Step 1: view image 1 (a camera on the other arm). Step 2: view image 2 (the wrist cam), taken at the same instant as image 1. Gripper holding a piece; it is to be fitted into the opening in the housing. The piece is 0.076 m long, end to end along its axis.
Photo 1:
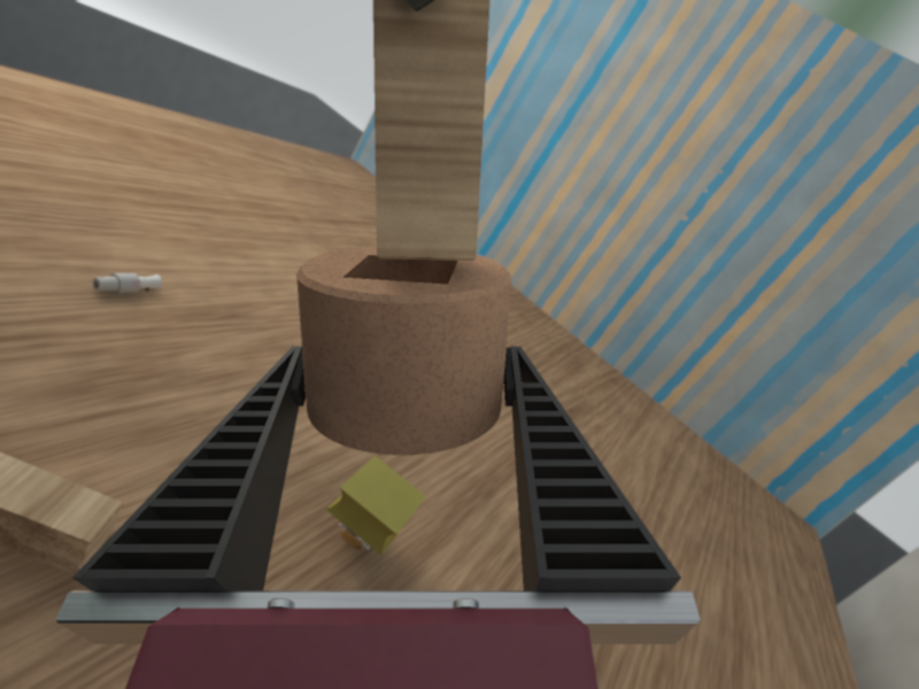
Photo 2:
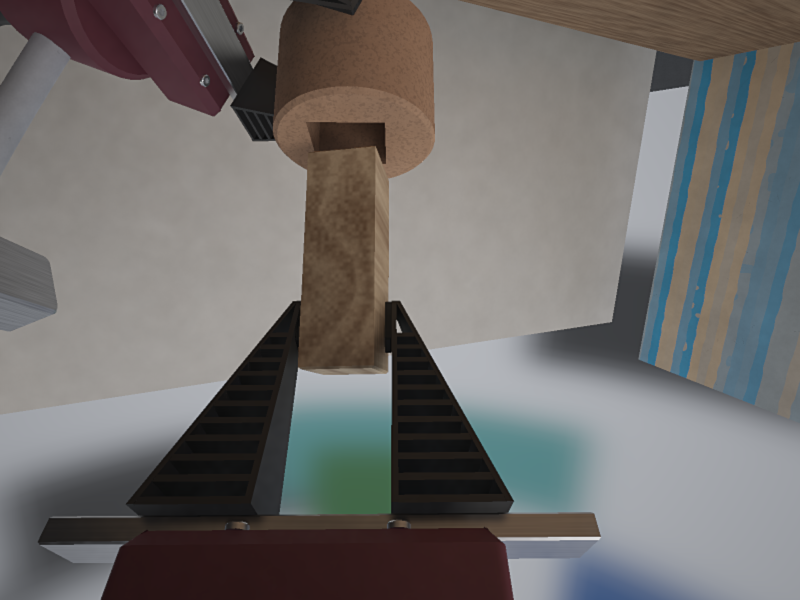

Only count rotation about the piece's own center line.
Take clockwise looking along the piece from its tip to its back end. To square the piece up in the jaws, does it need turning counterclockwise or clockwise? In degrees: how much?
10 degrees counterclockwise
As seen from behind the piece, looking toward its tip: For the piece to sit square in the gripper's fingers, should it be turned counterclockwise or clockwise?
Clockwise
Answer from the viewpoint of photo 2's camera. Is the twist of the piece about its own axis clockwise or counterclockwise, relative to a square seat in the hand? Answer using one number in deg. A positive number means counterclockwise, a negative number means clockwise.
+10
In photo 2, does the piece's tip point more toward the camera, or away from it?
Away
